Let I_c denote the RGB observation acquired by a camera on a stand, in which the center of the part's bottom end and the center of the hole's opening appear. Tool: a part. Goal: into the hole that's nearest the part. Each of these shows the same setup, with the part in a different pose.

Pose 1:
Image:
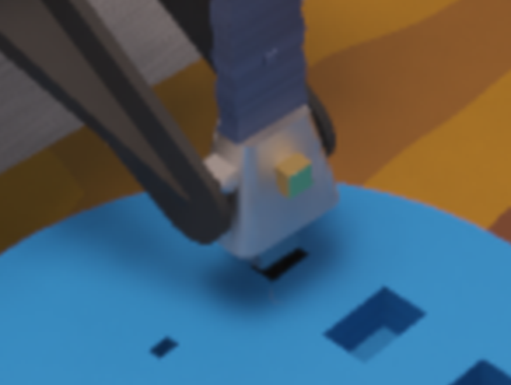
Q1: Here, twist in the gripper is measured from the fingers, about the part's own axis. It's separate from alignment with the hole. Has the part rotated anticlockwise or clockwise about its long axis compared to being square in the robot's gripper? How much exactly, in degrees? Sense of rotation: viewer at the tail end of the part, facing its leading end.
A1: 5° clockwise
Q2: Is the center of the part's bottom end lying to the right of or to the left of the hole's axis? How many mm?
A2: 1.7 mm left
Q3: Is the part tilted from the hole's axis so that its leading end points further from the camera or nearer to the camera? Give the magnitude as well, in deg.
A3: 1° nearer
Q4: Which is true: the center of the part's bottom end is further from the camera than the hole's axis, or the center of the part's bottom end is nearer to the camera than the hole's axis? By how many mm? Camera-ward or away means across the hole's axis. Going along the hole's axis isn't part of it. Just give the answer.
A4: 2.6 mm nearer
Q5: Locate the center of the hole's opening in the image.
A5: [279, 260]
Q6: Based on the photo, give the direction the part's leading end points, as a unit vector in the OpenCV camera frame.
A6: [0.08, 0.69, 0.72]
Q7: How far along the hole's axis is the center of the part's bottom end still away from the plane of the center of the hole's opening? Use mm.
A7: 4.8 mm

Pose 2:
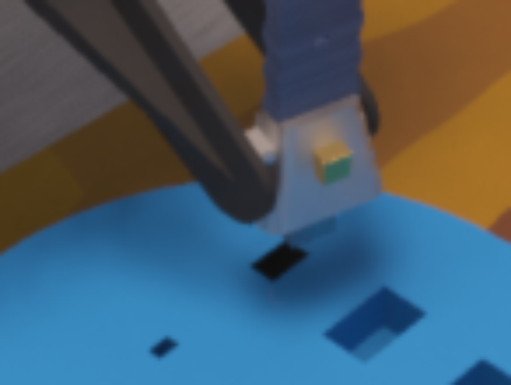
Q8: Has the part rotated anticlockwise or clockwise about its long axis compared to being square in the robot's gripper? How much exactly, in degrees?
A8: 17° clockwise
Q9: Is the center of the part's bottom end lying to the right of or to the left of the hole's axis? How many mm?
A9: 4.8 mm right
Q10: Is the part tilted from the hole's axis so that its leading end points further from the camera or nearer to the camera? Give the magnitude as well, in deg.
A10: 1° further
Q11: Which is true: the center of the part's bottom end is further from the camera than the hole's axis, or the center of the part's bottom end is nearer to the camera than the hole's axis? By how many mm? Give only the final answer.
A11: 3.7 mm nearer
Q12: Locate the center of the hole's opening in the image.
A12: [279, 260]
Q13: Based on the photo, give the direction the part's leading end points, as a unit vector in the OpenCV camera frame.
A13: [0.03, 0.65, 0.76]
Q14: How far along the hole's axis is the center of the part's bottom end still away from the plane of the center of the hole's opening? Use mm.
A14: 11.1 mm

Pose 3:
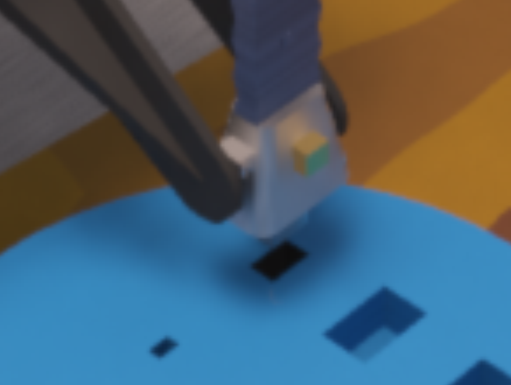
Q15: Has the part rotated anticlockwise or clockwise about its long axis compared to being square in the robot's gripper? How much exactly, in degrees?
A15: 0°
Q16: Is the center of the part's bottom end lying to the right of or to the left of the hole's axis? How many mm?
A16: 0.0 mm
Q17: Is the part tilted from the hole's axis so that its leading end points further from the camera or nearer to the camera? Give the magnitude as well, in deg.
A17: 0°
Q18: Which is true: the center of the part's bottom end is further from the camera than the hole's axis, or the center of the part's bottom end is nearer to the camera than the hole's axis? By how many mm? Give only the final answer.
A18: 0.0 mm
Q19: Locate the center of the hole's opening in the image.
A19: [279, 260]
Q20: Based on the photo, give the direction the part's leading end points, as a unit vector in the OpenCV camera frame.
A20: [0.05, 0.67, 0.74]
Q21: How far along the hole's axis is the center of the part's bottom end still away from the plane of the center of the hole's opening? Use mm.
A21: 7.7 mm

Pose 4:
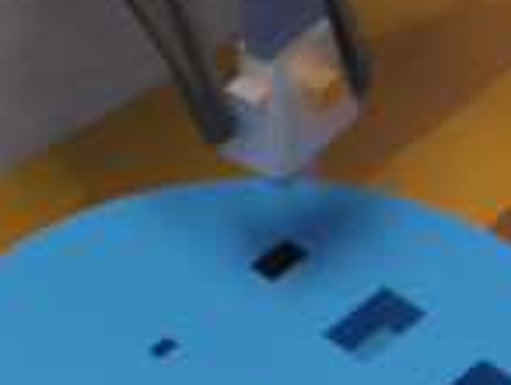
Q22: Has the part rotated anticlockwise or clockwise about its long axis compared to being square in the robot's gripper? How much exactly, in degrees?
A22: 24° anticlockwise
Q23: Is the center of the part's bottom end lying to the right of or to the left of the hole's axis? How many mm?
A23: 2.2 mm right
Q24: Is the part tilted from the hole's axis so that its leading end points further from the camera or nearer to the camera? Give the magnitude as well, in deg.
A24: 1° nearer
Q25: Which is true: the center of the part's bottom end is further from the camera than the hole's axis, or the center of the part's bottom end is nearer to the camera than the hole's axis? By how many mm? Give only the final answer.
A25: 4.2 mm further
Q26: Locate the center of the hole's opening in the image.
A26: [279, 260]
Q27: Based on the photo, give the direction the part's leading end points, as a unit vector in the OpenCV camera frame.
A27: [0.08, 0.68, 0.73]
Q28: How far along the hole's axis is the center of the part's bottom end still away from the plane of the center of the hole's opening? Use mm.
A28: 17.7 mm

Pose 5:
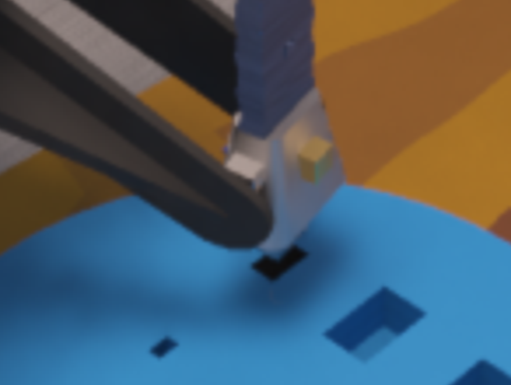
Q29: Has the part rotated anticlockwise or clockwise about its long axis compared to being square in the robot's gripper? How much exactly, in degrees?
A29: 12° clockwise
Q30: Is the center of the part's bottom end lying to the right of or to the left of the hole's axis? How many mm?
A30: 0.1 mm right
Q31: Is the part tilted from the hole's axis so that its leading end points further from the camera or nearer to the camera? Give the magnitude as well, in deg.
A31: 1° further
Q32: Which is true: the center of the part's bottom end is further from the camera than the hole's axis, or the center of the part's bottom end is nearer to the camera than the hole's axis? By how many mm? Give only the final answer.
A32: 4.2 mm nearer
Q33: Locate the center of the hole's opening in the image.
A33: [279, 260]
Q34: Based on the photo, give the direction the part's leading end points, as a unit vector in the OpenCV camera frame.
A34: [0.06, 0.66, 0.75]
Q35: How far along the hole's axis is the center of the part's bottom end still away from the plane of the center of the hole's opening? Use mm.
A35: 9.3 mm

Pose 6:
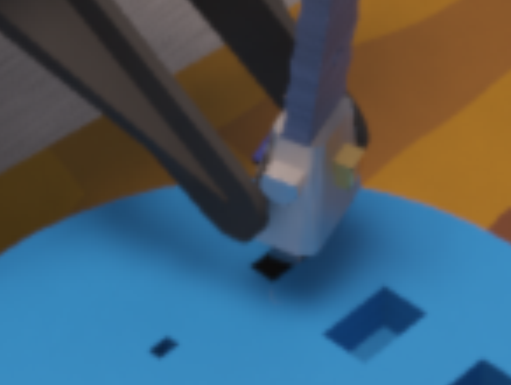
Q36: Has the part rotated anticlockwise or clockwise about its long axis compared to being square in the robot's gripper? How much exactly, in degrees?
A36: 19° anticlockwise
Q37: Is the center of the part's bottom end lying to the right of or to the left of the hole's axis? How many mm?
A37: 2.5 mm right
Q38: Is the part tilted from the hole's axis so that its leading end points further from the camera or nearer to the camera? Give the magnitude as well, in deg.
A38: 0°
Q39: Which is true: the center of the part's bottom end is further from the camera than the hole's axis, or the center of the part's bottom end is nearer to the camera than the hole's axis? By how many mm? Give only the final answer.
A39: 0.1 mm nearer
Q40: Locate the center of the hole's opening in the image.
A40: [279, 260]
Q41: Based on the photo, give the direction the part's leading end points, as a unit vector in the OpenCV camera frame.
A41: [-0.06, 0.67, 0.74]
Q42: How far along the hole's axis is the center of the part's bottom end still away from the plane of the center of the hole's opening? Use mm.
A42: 3.7 mm

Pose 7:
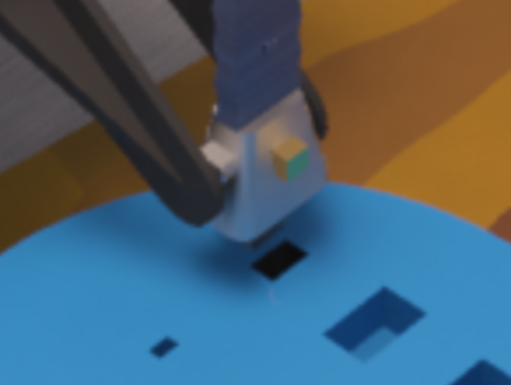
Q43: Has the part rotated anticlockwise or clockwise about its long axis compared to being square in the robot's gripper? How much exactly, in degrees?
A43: 0°
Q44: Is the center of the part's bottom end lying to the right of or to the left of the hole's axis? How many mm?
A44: 3.5 mm left
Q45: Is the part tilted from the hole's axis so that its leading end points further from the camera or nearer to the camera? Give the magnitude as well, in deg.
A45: 1° further
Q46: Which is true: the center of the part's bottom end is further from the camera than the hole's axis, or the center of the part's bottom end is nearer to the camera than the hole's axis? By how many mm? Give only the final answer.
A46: 3.6 mm further
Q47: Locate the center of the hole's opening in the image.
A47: [279, 260]
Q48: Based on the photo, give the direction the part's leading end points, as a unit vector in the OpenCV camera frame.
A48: [0.05, 0.66, 0.75]
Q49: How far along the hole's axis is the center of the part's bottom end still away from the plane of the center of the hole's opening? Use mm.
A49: 3.7 mm

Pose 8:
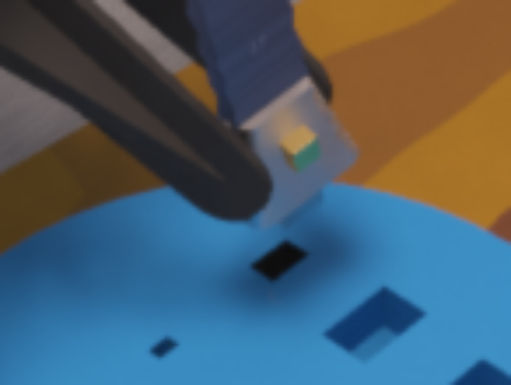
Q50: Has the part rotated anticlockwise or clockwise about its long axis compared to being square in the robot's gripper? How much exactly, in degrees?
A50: 29° clockwise
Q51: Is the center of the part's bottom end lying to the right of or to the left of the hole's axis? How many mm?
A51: 2.9 mm right
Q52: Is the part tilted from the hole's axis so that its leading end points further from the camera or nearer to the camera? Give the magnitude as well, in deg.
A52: 8° further
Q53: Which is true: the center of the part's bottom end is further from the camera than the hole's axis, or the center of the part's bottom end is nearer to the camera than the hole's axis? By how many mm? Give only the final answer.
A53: 0.4 mm nearer
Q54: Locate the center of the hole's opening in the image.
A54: [279, 260]
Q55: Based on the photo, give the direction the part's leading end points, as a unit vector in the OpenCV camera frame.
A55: [0.22, 0.55, 0.81]
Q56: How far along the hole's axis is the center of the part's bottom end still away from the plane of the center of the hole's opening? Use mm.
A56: 13.6 mm
